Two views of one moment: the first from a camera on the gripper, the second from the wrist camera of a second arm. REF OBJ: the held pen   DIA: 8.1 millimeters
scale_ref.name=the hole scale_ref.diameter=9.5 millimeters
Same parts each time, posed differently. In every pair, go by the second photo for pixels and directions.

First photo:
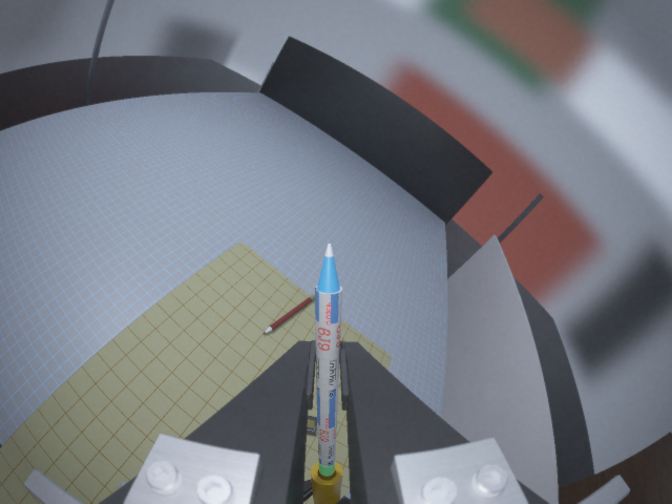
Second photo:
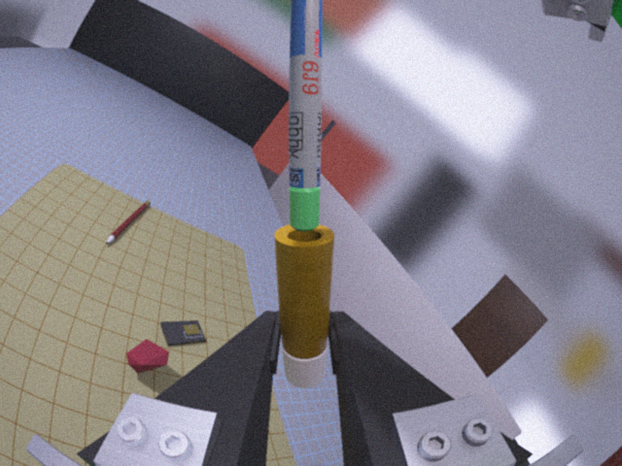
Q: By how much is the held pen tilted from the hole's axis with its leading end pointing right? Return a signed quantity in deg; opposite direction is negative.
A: 0

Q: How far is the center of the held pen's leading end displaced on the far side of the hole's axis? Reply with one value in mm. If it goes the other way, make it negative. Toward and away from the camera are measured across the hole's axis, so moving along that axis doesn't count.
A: 0.0

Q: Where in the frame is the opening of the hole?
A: [304, 233]

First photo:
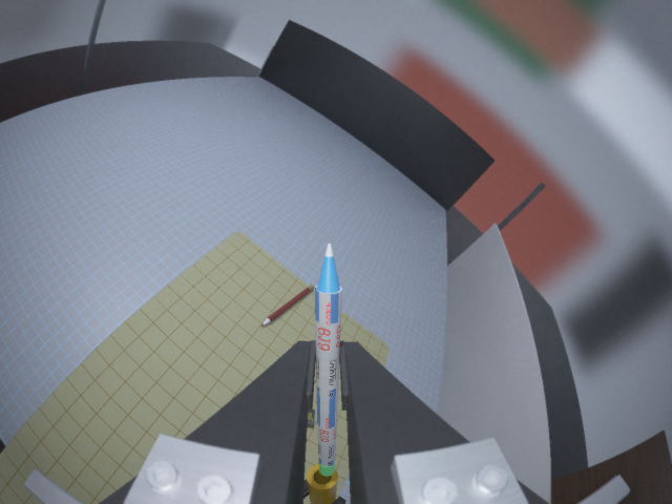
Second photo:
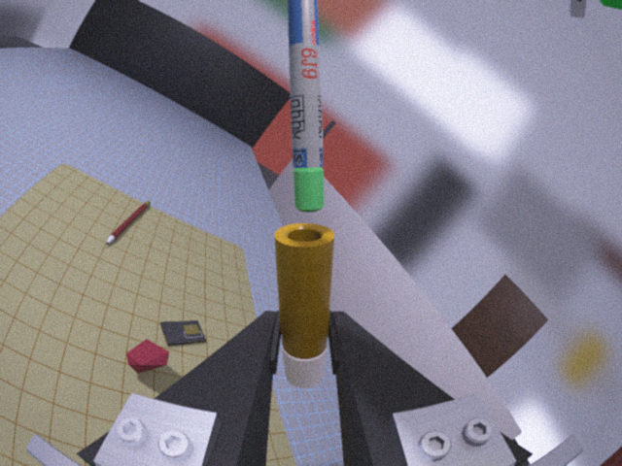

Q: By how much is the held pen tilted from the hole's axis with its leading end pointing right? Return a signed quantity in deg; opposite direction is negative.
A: 2

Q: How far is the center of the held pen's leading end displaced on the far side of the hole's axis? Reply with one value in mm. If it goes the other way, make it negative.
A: 2.0

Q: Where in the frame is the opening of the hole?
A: [304, 233]

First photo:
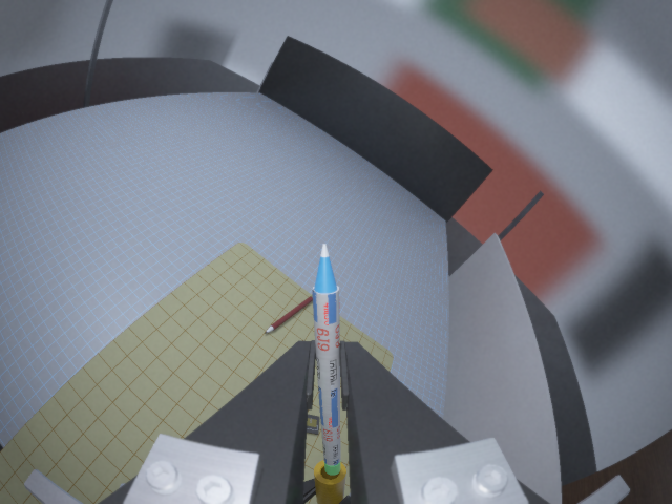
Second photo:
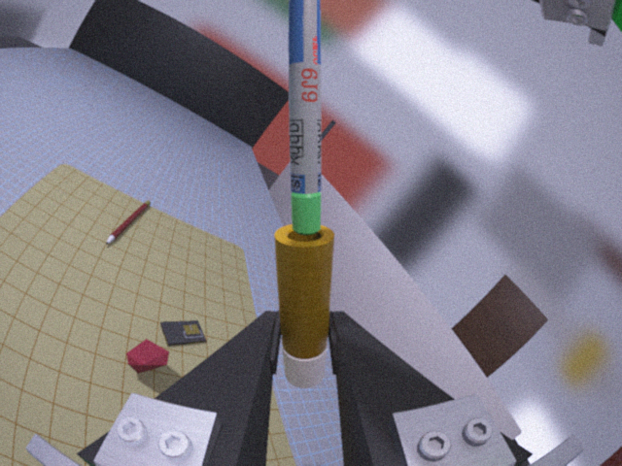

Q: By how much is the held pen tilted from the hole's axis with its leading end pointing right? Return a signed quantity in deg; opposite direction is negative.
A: 1

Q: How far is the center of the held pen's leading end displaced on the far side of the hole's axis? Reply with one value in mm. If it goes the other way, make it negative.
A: 1.5

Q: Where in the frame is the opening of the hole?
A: [304, 233]

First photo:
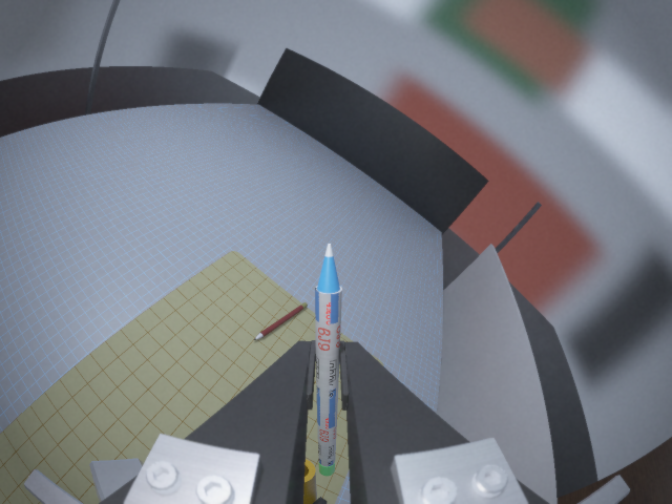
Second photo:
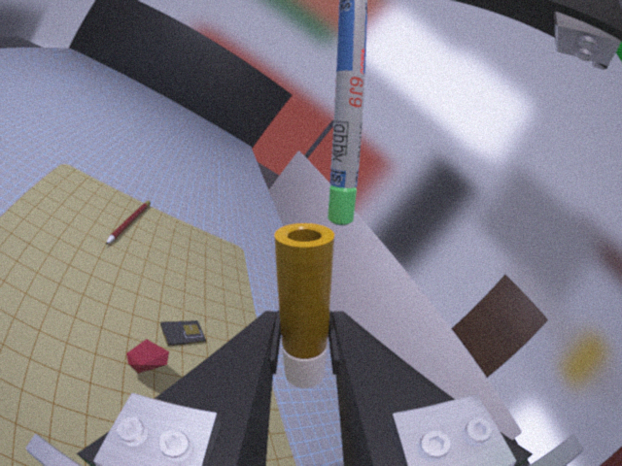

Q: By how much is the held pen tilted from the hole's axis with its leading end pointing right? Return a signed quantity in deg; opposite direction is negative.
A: -2

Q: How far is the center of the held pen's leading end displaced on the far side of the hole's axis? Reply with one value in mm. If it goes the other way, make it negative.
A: 9.7

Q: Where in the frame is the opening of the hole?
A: [304, 233]
